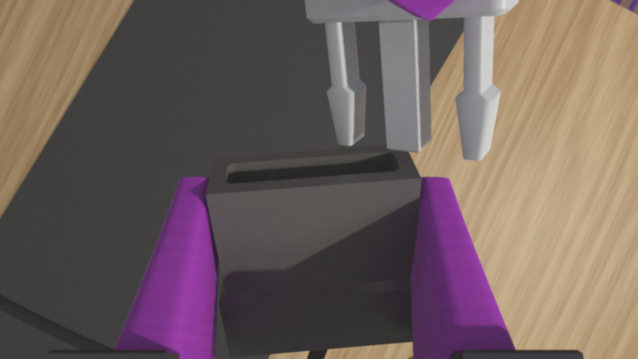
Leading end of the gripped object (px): (409, 146)
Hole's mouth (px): (311, 167)
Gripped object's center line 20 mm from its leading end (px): (404, 40)
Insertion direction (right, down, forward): [0.05, 0.85, 0.53]
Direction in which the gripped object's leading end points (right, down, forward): [0.12, 0.90, 0.42]
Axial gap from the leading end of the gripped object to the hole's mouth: 3.1 mm
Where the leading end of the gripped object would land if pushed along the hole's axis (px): (408, 160)
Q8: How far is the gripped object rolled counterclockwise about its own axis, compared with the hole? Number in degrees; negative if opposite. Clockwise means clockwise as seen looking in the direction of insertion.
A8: -37
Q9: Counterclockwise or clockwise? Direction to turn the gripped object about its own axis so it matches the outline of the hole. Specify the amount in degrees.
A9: Counterclockwise, 37°
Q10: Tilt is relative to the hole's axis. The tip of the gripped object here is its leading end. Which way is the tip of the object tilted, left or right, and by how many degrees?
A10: Right, 5 degrees
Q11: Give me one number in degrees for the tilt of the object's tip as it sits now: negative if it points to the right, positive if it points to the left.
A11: -5°
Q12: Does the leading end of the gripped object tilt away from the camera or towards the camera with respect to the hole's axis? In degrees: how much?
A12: Towards, 6°
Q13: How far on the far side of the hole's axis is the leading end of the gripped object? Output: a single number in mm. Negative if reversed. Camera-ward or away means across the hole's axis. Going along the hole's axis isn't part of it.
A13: +2.7
